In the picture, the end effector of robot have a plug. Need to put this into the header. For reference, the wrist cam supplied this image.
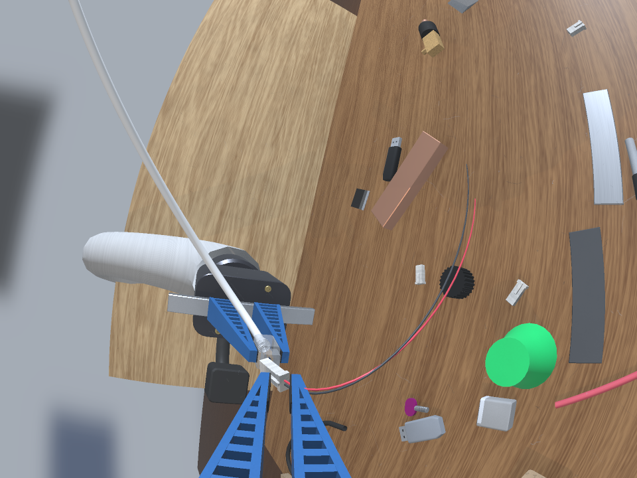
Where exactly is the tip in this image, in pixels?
(263, 365)

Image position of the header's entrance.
(271, 364)

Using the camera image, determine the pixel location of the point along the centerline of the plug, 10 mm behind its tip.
(275, 375)

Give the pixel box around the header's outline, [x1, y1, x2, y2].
[265, 357, 277, 371]

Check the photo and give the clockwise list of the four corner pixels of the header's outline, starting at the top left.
(267, 357), (277, 358), (275, 371), (265, 371)

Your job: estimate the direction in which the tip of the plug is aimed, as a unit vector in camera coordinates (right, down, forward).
[-0.65, -0.12, 0.75]

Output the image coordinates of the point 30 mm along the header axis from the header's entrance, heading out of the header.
(286, 397)

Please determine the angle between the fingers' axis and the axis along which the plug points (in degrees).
36

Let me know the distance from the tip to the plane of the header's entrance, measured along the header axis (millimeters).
3

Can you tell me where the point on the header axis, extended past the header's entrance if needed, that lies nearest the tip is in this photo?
(272, 368)

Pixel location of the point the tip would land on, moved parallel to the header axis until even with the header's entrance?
(262, 361)

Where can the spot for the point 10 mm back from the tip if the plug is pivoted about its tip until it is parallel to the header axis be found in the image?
(267, 375)

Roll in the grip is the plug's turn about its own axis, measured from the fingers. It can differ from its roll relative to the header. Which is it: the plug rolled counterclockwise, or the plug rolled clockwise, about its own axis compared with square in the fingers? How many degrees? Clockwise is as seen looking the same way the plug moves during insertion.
5° counterclockwise

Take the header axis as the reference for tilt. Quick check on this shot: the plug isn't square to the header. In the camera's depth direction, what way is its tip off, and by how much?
Toward the camera, 11°

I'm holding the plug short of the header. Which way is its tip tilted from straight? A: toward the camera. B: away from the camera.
A

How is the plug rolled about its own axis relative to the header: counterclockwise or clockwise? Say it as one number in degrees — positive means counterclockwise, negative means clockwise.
12

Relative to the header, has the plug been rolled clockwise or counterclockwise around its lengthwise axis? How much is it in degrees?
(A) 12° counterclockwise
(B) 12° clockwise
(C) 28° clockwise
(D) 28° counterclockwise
A

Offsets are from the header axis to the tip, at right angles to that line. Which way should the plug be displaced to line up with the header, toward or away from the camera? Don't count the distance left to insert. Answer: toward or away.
away

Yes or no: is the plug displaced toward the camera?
Yes

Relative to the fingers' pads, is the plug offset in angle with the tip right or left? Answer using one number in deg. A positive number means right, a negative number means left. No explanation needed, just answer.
-35

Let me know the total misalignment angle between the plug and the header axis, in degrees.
22
